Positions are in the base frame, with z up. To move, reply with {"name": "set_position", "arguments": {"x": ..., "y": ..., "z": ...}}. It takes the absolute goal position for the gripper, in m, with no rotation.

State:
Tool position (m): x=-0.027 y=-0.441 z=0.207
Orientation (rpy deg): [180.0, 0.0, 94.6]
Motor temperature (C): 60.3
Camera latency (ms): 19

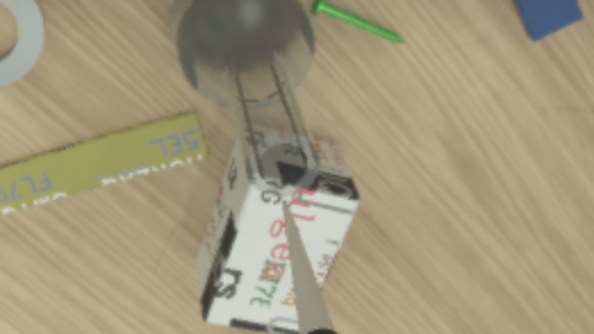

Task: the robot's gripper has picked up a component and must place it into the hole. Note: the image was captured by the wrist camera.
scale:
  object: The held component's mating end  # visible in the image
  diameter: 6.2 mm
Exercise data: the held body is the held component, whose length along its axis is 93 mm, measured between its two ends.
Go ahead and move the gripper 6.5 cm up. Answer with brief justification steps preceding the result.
Now at x=-0.027 y=-0.441 z=0.207
Move by x=0.000 y=0.000 z=0.065
x: -0.027 + 0.000 = -0.027
y: -0.441 + 0.000 = -0.441
z: 0.207 + 0.065 = 0.272
Answer: {"name": "set_position", "arguments": {"x": -0.027, "y": -0.441, "z": 0.272}}
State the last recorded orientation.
[180.0, 0.0, 94.6]
